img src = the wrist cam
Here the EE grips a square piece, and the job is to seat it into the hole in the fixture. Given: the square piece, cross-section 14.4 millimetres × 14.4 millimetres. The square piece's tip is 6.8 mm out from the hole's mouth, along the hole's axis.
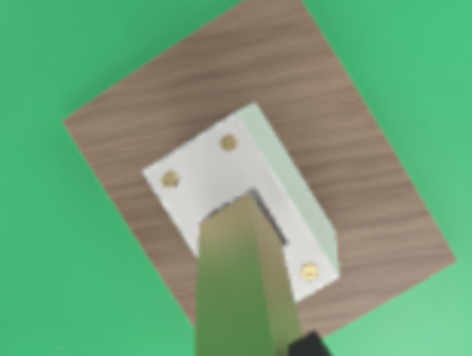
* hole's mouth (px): (243, 232)
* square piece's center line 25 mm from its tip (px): (244, 275)
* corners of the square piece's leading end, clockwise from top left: (198, 223), (249, 192), (280, 239), (231, 269)
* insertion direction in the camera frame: [0.08, -0.18, 0.98]
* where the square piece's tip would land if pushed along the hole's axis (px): (243, 226)
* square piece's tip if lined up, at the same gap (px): (240, 238)
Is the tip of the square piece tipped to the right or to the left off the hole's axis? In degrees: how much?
8° left
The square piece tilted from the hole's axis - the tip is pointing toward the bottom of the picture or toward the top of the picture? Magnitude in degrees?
10° up
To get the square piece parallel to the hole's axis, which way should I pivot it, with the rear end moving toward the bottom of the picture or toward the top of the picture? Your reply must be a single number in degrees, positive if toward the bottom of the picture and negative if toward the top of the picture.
-10
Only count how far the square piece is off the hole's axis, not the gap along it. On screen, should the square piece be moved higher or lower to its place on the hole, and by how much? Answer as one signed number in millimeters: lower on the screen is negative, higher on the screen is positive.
-1.6 mm
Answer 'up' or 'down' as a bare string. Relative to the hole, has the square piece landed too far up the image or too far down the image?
up
